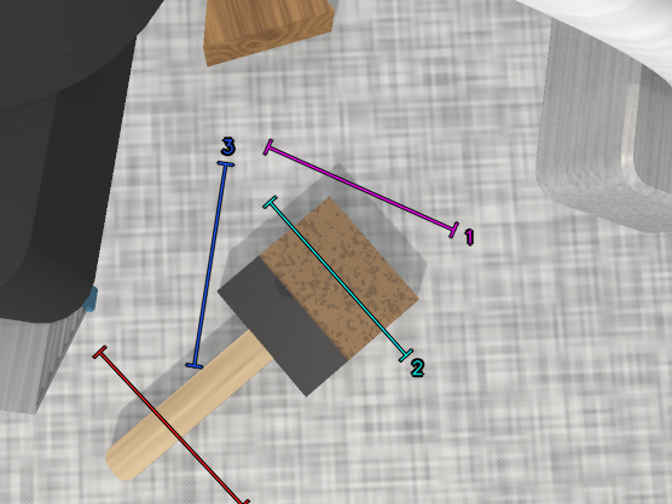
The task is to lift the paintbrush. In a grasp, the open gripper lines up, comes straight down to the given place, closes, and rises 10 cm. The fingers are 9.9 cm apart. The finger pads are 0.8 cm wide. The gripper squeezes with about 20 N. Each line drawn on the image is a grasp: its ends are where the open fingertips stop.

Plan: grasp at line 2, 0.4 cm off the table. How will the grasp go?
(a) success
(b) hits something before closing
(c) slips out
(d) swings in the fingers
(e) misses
a
